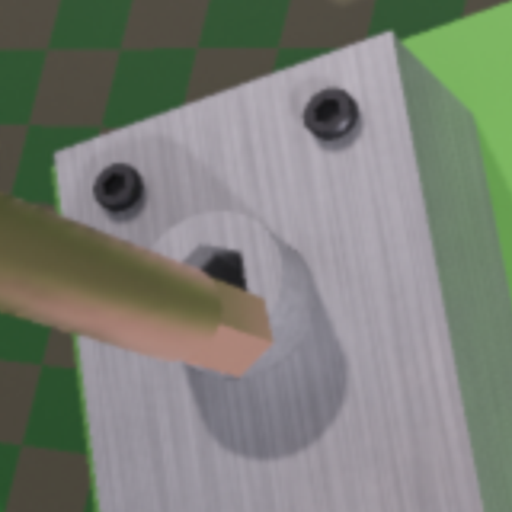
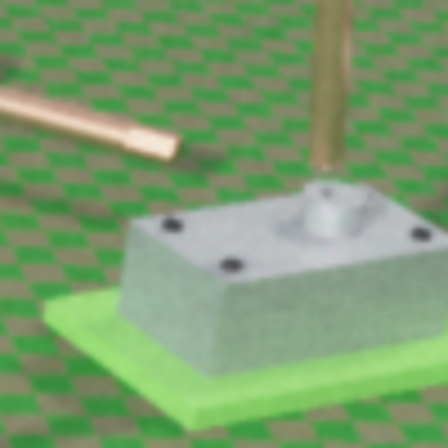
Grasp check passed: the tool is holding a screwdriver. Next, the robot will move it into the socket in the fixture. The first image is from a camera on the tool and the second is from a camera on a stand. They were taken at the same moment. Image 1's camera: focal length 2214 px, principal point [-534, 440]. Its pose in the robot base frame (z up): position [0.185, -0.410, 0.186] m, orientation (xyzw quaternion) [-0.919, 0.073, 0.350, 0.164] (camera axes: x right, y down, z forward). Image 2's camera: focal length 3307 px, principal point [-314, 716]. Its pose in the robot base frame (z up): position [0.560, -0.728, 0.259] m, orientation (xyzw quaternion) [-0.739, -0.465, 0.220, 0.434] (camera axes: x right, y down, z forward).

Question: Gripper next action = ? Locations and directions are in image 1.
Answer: Swing the screwdriver's rear end 9° toward the top of the picture, pivoting on its tip. Move the screwdriver 5.3 mm left and 8.6 mm toward the top of the picture. Then push it straight in.
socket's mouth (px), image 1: [207, 284]
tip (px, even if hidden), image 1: [232, 332]
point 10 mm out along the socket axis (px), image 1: [149, 244]
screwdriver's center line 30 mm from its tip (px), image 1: [38, 265]
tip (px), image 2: [325, 160]
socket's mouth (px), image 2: [336, 194]
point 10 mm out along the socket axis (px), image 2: [346, 143]
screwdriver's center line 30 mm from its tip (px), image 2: [334, 5]
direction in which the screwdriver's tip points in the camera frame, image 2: [0.06, 0.81, 0.59]
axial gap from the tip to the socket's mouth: 9.7 mm
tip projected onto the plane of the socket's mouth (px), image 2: [316, 210]
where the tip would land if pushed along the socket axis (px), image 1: [286, 369]
